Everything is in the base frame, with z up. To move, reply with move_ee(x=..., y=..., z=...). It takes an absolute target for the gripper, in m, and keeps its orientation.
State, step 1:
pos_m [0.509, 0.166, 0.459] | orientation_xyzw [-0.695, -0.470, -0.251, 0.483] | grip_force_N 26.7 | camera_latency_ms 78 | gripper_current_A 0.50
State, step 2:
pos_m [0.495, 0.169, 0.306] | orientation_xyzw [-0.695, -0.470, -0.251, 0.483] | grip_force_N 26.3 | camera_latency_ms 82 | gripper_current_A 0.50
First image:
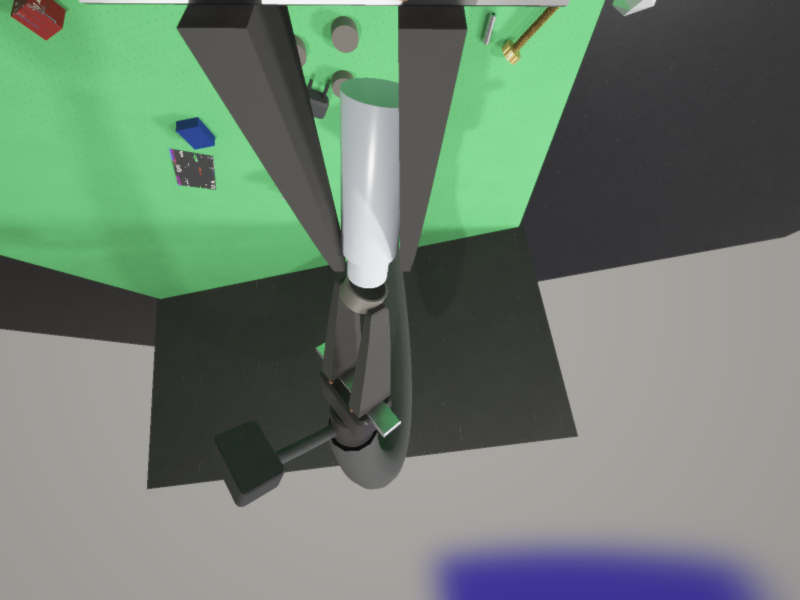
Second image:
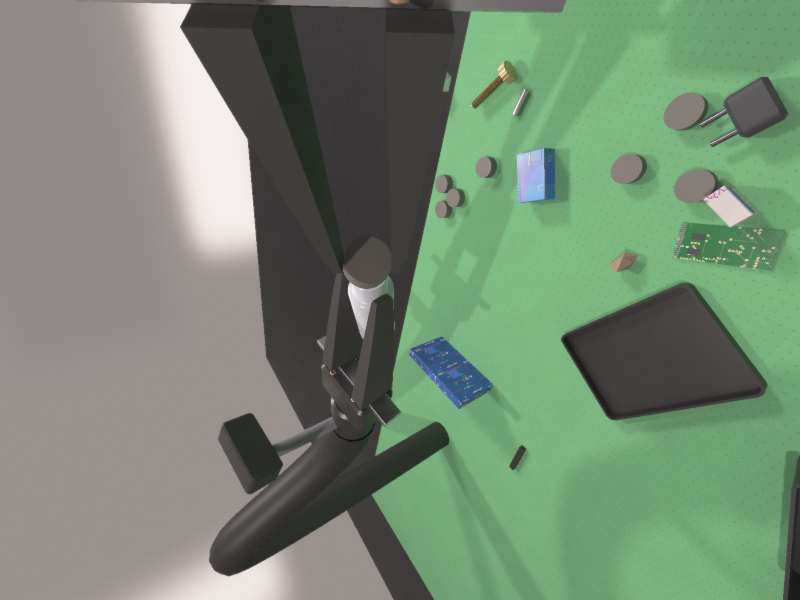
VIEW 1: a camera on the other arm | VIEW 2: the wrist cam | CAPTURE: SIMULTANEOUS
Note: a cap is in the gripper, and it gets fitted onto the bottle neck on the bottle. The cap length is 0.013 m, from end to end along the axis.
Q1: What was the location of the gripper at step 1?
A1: [0.509, 0.166, 0.459]
